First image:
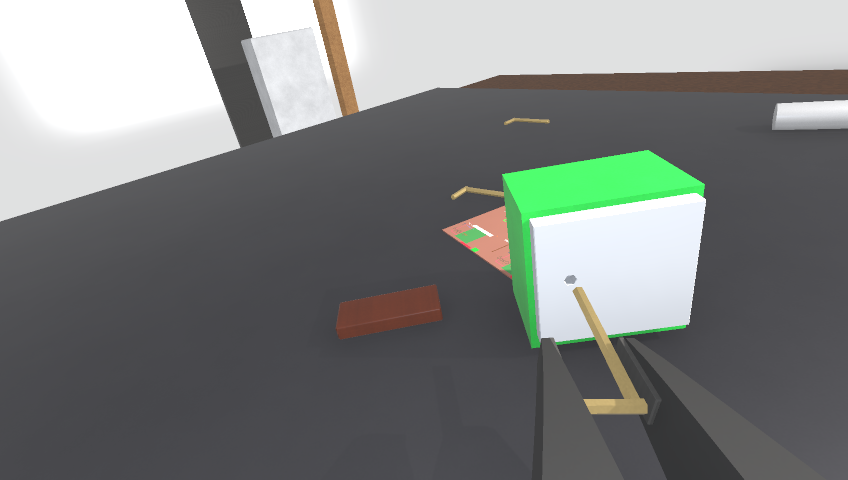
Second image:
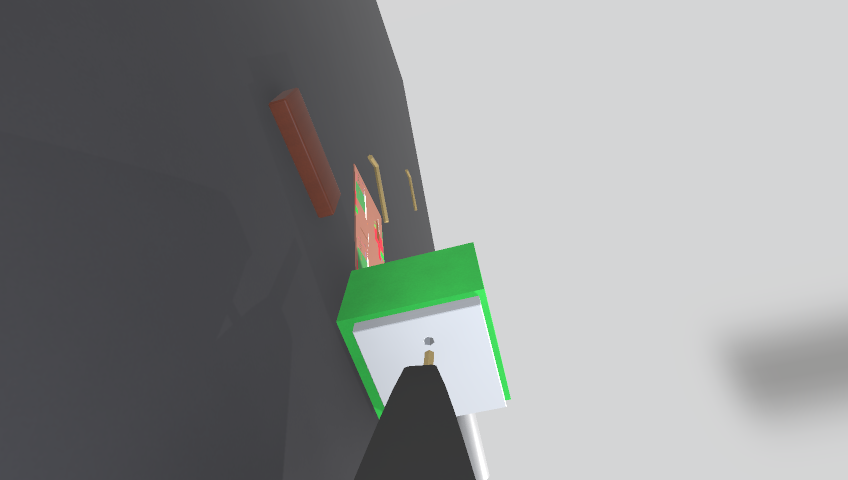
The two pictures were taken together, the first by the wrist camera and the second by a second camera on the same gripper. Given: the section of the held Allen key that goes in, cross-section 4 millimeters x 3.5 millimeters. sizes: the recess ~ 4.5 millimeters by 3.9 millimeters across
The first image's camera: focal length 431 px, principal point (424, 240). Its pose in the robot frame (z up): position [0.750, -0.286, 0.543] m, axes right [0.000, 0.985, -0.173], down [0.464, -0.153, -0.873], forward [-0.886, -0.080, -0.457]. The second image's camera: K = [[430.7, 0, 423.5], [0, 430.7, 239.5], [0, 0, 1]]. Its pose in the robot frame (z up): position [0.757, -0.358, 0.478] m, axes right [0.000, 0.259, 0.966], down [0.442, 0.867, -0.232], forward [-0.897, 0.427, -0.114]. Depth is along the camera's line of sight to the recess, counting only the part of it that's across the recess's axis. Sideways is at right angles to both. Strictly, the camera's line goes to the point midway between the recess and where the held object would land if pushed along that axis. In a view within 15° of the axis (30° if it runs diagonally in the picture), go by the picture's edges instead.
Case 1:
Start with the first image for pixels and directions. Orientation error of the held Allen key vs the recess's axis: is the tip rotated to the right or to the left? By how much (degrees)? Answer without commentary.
Right, 2°
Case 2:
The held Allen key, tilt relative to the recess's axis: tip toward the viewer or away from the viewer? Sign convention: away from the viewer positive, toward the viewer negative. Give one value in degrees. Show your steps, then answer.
If it were straight, the held Allen key would be seen about 39° from end-on
It's seen about 42° from end-on
Its rear end leans 42 - 39 = 3° away from the viewer, so its tip points toward the viewer
=> -3
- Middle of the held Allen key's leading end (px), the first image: (577, 290)
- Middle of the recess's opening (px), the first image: (570, 280)
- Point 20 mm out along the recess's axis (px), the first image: (589, 314)
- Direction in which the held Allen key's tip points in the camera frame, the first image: [-0.01, -0.52, 0.85]
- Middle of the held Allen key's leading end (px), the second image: (429, 353)
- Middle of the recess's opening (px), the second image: (428, 341)
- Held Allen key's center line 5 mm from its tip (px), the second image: (428, 362)
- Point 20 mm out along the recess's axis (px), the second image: (429, 377)
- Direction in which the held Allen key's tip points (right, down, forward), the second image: [0.07, -0.45, 0.89]
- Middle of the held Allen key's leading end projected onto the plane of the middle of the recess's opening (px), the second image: (429, 342)
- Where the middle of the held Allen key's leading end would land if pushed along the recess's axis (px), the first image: (572, 279)
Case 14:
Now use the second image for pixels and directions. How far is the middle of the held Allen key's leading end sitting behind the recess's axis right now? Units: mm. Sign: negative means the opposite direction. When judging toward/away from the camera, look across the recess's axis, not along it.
+0.5
